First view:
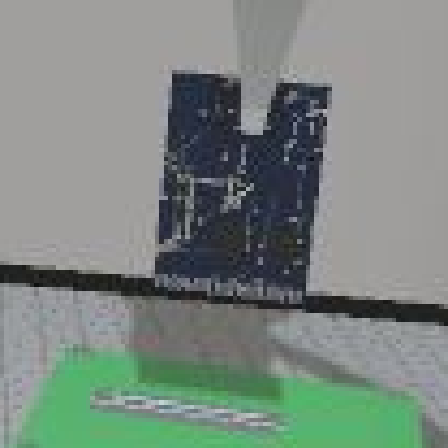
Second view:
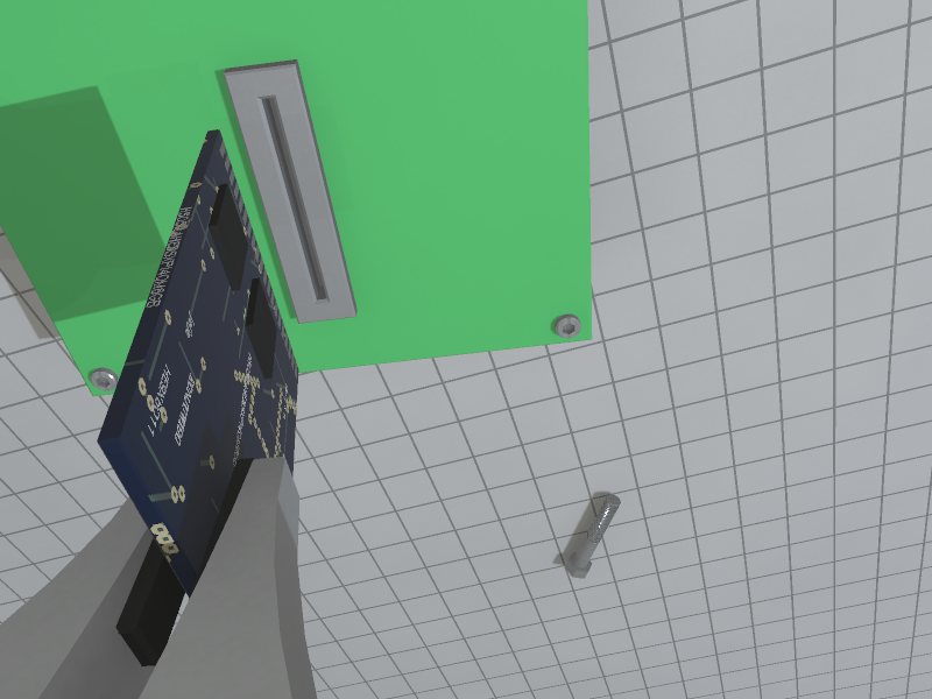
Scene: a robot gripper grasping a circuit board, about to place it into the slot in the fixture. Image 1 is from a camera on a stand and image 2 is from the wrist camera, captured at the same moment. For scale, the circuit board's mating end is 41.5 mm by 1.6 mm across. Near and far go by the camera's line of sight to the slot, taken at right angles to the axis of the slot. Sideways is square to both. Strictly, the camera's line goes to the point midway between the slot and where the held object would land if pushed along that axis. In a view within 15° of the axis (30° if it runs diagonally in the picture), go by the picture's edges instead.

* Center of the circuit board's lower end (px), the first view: (228, 295)
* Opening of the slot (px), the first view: (188, 406)
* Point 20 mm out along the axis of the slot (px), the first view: (196, 336)
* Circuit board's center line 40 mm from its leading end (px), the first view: (243, 152)
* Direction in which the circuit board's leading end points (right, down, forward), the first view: [-0.06, 0.94, 0.33]
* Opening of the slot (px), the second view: (296, 209)
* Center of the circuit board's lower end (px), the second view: (258, 263)
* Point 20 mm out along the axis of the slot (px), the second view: (279, 261)
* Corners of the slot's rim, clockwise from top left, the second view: (260, 100), (272, 98), (326, 300), (316, 301)
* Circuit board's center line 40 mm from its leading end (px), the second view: (230, 450)
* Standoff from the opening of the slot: 32.7 mm
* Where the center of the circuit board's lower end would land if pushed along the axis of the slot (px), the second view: (290, 174)
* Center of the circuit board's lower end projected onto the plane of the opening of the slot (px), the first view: (213, 410)
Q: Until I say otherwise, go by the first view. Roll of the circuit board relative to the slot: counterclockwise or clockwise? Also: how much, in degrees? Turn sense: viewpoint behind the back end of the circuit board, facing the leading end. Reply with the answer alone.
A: 0°
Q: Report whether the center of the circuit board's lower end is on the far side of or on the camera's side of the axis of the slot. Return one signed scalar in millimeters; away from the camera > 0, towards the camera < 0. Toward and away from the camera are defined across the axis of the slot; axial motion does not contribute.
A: -0.9
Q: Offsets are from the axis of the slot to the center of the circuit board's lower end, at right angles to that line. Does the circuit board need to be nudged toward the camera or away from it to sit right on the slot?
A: Away from it
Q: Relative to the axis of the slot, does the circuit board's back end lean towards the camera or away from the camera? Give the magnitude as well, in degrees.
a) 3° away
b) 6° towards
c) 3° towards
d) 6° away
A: b
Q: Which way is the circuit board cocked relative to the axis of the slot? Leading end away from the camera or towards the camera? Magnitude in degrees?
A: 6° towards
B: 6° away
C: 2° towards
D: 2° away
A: B
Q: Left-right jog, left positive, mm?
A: 7.0 mm
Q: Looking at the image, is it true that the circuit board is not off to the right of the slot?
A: No
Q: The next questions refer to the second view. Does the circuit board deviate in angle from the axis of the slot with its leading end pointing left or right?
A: Left
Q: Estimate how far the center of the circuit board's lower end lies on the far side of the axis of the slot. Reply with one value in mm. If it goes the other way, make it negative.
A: -6.4
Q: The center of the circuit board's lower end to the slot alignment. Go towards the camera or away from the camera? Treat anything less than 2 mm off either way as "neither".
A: Away
